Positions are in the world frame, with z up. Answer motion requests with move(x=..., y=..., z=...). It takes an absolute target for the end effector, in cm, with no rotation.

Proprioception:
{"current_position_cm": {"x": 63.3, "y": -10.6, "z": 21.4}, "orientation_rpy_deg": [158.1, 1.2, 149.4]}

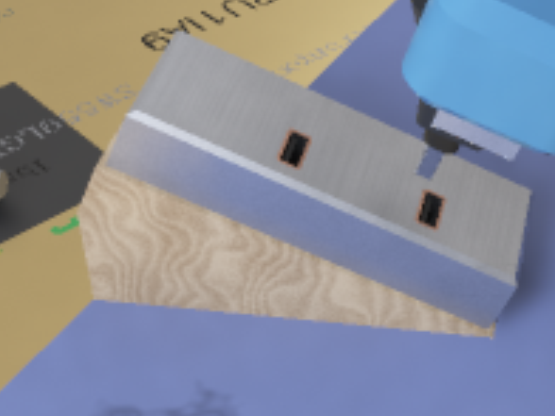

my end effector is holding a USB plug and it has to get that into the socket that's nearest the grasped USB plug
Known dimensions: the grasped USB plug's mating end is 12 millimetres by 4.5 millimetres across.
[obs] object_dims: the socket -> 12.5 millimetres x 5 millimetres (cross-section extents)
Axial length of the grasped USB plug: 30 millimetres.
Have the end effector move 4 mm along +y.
move(x=63.3, y=-10.2, z=21.4)
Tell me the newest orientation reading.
[158.1, 1.2, 149.4]
